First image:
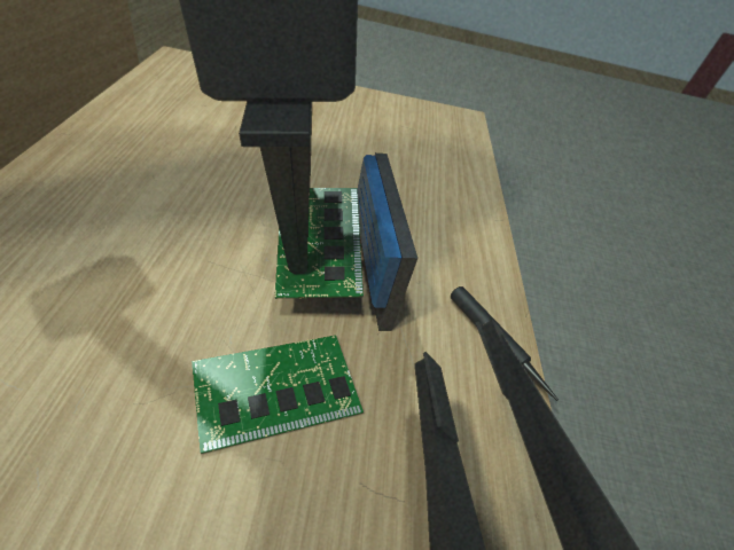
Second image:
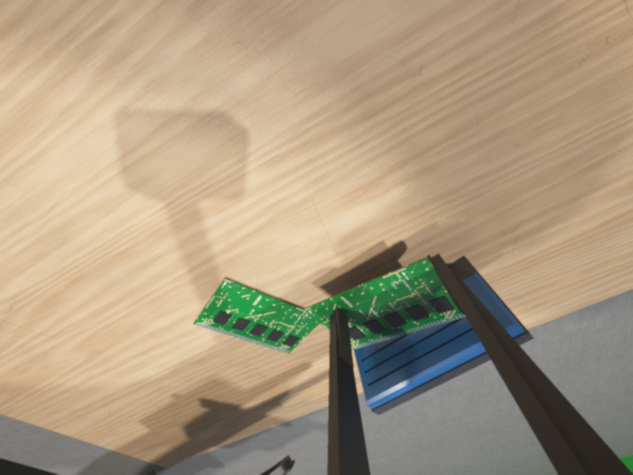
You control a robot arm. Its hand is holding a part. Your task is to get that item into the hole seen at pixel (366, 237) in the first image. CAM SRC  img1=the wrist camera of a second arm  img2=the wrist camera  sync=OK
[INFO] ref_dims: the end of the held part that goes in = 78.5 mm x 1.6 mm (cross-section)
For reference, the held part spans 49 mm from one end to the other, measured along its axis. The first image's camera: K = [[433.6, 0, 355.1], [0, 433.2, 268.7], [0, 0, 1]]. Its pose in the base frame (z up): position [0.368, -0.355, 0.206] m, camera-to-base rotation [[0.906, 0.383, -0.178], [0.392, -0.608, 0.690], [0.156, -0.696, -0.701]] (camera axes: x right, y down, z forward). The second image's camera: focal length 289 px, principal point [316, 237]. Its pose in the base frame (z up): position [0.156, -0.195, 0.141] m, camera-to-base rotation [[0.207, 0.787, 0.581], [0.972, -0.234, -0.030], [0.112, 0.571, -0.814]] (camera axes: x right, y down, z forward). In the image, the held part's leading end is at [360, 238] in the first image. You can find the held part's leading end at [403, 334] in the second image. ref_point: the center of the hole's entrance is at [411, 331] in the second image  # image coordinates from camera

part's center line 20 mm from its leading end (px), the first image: [326, 238]
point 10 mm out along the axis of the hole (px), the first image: [350, 236]
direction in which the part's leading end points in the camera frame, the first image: [1.00, -0.02, 0.05]
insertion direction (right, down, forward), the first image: [0.98, 0.03, 0.19]
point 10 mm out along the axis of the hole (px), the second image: [403, 324]
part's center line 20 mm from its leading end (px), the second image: [386, 315]
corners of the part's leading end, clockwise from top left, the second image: [352, 348], [465, 314], [465, 317], [352, 350]
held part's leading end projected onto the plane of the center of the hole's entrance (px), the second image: [407, 337]
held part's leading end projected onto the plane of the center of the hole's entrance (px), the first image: [367, 238]

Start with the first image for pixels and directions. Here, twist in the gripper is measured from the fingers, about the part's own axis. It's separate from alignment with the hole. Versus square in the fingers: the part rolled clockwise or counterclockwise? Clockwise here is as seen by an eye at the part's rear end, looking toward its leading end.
clockwise

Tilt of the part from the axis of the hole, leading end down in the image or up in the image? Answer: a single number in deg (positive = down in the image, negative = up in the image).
-3

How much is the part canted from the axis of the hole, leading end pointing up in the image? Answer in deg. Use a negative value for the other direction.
3

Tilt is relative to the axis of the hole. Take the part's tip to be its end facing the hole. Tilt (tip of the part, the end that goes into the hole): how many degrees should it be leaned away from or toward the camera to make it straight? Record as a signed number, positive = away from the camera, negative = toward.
7°

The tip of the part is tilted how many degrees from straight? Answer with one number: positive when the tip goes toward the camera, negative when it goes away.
+7°

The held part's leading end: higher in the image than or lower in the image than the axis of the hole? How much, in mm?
1.0 mm lower

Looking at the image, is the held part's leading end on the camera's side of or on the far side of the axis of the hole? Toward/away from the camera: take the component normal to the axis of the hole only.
camera's side

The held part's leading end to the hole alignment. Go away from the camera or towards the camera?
away

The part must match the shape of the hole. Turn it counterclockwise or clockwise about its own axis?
counterclockwise

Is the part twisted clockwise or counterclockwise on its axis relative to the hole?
clockwise
